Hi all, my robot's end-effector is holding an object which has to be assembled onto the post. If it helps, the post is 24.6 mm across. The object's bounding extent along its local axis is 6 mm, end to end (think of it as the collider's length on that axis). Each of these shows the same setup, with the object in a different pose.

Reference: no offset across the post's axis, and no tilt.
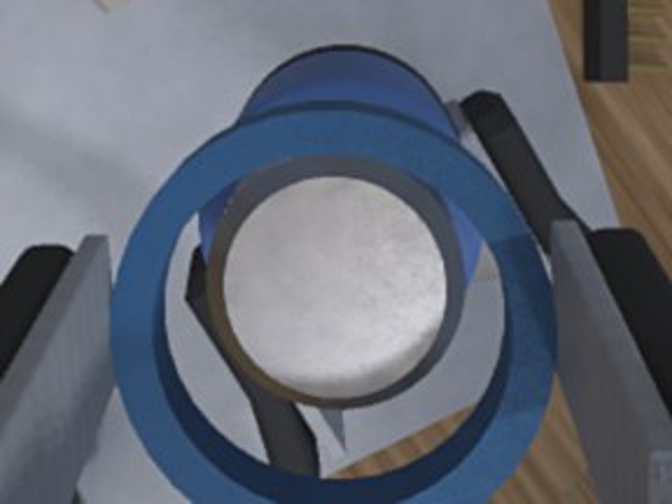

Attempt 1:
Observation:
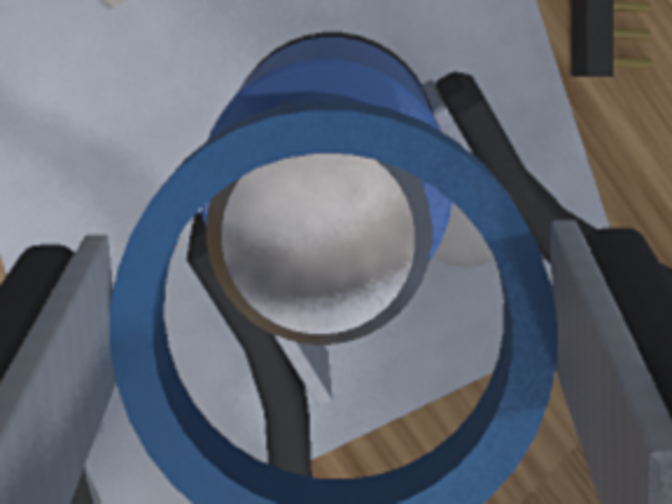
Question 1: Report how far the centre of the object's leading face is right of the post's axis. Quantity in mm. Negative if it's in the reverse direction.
+2.2

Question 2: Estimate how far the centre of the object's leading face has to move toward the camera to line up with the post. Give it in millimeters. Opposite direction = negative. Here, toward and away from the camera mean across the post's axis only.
+0.3
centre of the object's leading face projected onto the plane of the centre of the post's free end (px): (337, 242)

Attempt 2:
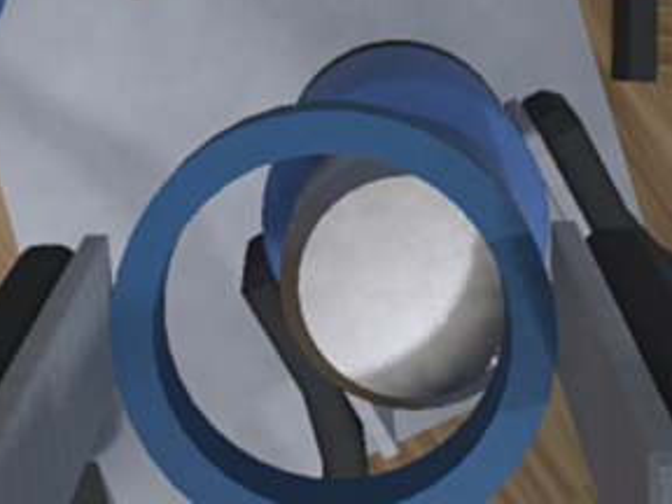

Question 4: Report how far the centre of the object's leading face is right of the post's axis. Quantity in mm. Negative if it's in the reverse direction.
-6.9

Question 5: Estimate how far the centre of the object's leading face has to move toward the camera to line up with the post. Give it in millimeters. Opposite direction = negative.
+0.3
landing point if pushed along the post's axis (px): (335, 288)

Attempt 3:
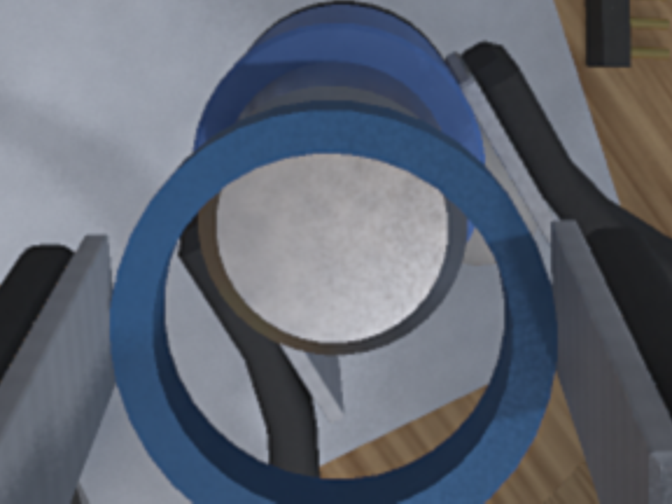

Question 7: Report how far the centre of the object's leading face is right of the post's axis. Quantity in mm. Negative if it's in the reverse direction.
+0.8

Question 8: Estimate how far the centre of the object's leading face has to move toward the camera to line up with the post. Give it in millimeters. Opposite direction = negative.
+6.7
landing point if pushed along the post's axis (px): (333, 302)

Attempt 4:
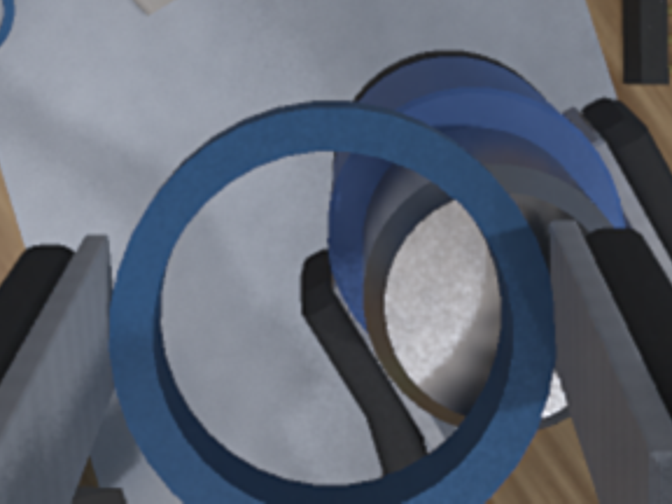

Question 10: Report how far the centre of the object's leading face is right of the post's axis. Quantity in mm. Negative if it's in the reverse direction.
-14.9

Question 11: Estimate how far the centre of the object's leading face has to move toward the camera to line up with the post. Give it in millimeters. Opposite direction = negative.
-2.3
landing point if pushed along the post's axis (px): (331, 301)

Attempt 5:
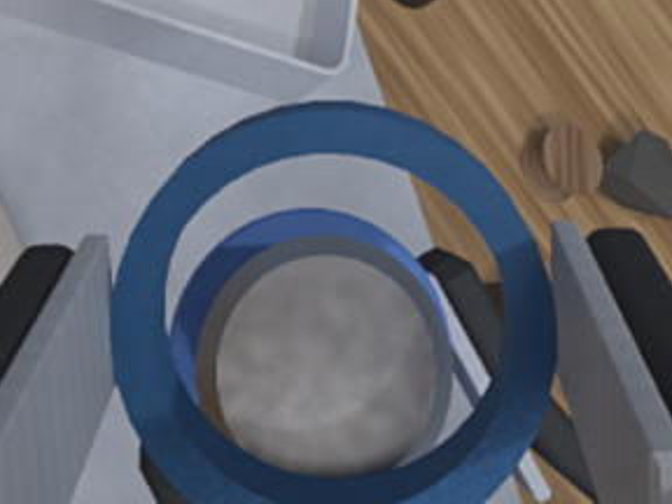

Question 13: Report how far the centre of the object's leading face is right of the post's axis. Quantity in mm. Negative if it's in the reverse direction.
-0.1

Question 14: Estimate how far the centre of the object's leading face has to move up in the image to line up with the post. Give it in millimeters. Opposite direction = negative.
-5.5
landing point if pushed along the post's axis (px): (324, 307)

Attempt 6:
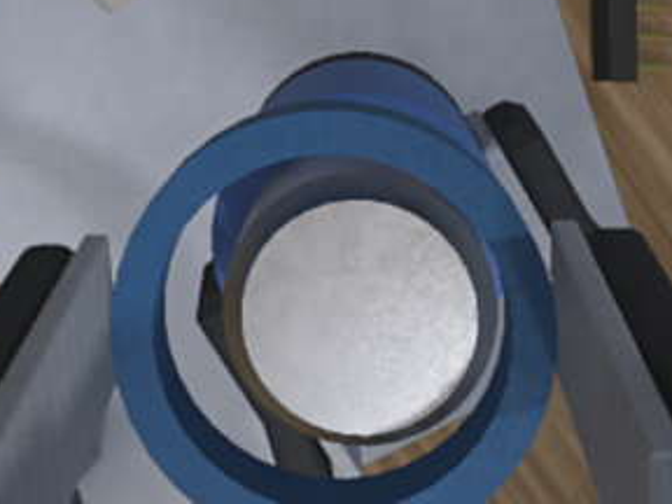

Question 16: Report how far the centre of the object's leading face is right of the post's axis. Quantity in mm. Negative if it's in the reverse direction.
-2.3

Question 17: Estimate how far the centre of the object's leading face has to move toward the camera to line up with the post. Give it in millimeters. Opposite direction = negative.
-0.6
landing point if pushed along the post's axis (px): (332, 308)

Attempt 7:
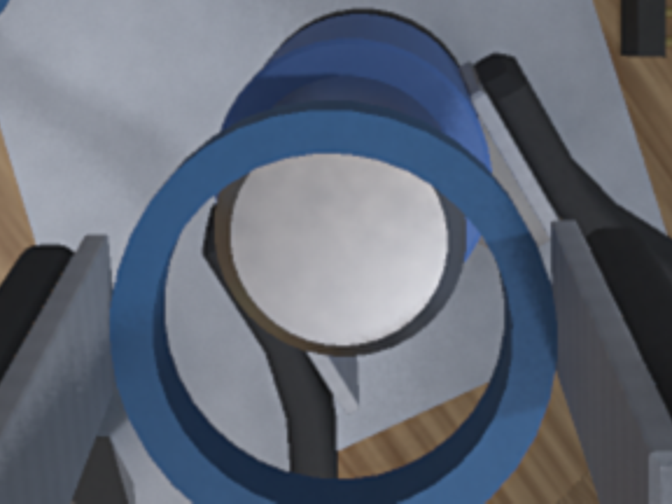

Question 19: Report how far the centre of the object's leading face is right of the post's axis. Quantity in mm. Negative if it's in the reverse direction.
+0.8

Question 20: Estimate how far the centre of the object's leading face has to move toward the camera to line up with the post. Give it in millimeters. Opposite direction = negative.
+3.7
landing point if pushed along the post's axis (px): (338, 277)
